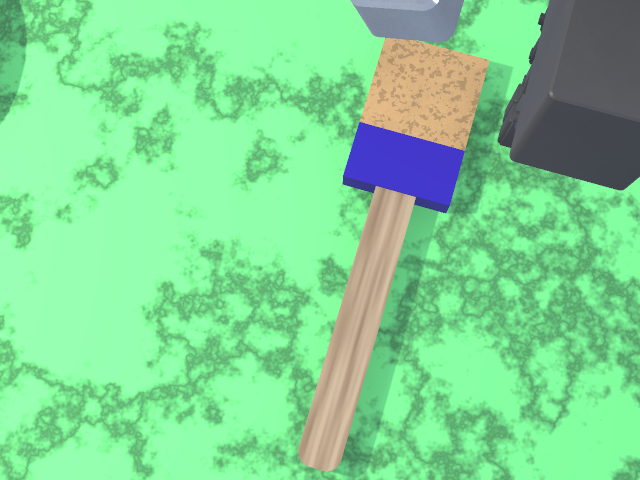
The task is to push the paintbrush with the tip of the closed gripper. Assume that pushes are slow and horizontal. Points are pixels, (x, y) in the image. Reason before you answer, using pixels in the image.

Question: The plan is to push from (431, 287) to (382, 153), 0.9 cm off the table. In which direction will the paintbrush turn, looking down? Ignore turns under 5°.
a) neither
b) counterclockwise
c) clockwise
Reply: Center of mass: (392, 203)
Looking along the push, its line passes 0.3 cm right of the center of mass.
That leaves almost no lever to turn it.
Answer: a
